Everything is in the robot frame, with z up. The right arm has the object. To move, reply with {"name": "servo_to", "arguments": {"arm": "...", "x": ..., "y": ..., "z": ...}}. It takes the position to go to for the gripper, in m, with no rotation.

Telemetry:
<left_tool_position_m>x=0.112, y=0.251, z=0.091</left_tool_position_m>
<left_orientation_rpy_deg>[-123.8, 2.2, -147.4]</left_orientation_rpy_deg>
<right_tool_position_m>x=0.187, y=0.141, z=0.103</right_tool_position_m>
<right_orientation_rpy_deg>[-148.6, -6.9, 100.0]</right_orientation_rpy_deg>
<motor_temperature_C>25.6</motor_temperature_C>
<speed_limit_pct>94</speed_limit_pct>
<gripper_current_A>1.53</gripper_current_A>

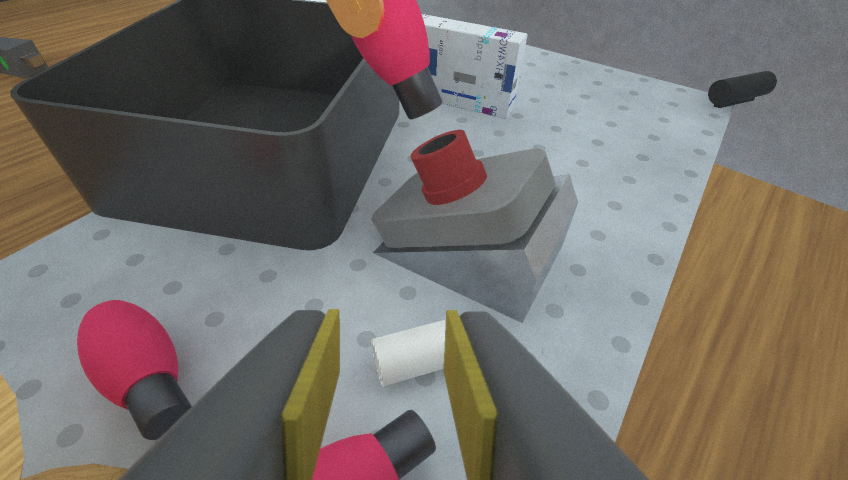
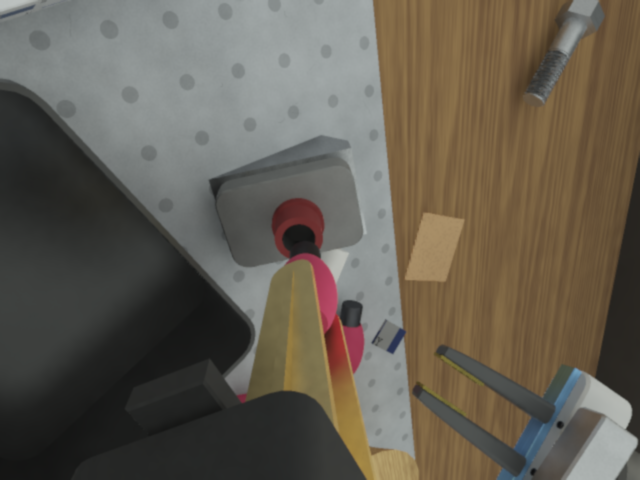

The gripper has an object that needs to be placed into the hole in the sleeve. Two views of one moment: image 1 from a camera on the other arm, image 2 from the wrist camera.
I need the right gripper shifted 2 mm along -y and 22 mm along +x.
{"name": "servo_to", "arguments": {"arm": "right", "x": 0.209, "y": 0.139, "z": 0.103}}
